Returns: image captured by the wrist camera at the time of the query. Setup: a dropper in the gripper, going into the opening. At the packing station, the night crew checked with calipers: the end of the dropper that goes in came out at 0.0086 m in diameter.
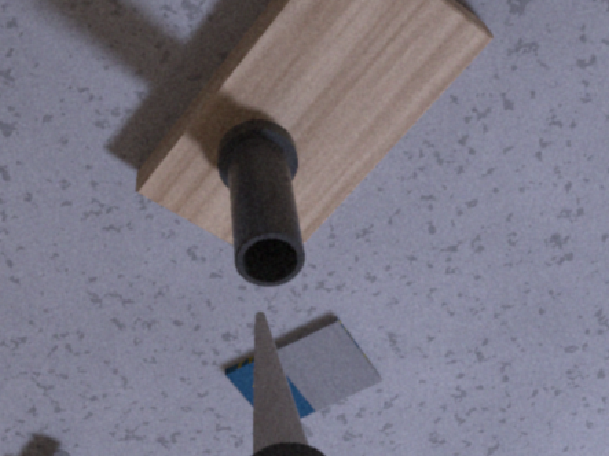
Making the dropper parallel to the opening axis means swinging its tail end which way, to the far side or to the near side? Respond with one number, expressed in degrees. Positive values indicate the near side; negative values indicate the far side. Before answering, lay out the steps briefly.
Tip at [260, 315]
20 mm back along its center line: [274, 409]
If it were straight, that would be at [269, 407]
The difference has a component of 2.5 px to the far side
At about 4.91 px/mm, that's 2.5 / 4.91 = 0.5 mm
Its tail end leans asin(0.5 / 20) = 1° that way, so its tip points to the near side
Answer: 1
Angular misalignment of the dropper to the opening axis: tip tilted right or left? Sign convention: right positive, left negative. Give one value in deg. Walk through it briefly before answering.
Tip at [260, 315]
20 mm back along its center line: [274, 409]
If it were straight, that would be at [269, 407]
The difference has a component of 4.9 px right
At about 6.92 px/mm, that's 4.9 / 6.92 = 0.7 mm
Its tail end leans asin(0.7 / 20) = 2° that way, so its tip points left
Answer: -2
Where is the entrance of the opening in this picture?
[270, 260]
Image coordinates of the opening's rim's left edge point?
[242, 263]
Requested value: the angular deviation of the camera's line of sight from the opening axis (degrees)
38
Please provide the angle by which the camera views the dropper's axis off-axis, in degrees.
43
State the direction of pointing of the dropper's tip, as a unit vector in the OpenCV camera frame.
[-0.10, -0.55, 0.83]
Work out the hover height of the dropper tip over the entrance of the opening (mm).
12.7
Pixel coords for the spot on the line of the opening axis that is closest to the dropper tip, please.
[276, 308]
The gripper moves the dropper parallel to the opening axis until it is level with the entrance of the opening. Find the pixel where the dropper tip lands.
[255, 267]
